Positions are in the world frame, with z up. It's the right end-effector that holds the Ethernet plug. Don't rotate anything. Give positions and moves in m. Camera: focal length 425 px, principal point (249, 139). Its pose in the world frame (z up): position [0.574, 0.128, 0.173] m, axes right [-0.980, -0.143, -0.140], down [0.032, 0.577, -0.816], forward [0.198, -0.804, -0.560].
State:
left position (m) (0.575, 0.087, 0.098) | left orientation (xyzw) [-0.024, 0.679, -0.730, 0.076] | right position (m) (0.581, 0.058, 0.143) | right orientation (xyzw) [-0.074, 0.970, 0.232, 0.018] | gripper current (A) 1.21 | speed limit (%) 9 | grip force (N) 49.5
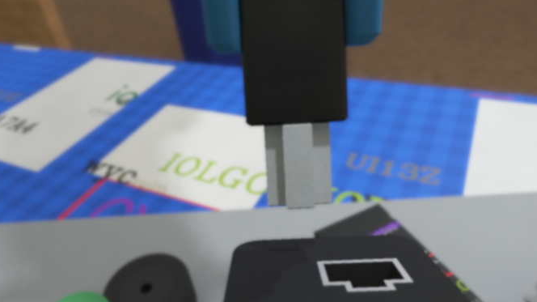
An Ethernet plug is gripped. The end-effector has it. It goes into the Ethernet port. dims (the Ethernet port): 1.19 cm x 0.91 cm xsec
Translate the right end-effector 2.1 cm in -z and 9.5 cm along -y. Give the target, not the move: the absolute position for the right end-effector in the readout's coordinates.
(0.581, -0.037, 0.122)

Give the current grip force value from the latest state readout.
49.5 N

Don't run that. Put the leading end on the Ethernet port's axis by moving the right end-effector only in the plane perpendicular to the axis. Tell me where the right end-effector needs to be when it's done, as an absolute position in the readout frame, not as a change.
(0.570, 0.066, 0.147)
